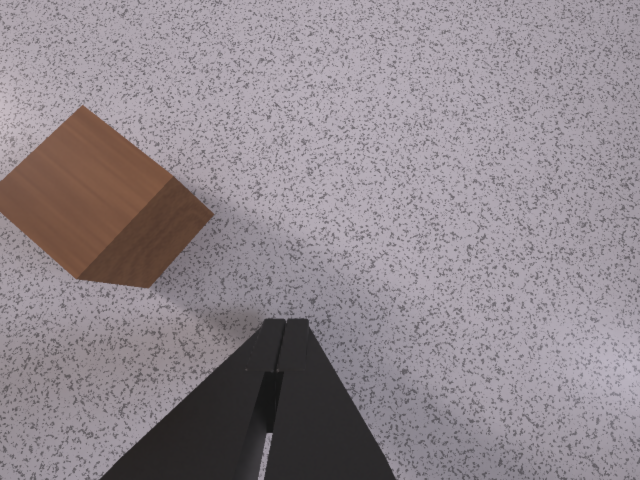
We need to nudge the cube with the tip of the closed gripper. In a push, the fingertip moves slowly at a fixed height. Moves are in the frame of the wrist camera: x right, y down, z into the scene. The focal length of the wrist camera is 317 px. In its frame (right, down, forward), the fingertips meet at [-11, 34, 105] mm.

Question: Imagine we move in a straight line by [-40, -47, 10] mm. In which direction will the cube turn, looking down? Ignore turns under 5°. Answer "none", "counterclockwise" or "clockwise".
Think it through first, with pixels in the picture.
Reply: The push goes from [286, 342] to [179, 205].
In the picture, it goes mostly up.
The center of mass is at [119, 207]. Projected to the push's height, it's at [130, 213].
The push's line passes right of the center of mass.
Pushing up, right of the center of mass, turns it counterclockwise.
Answer: counterclockwise
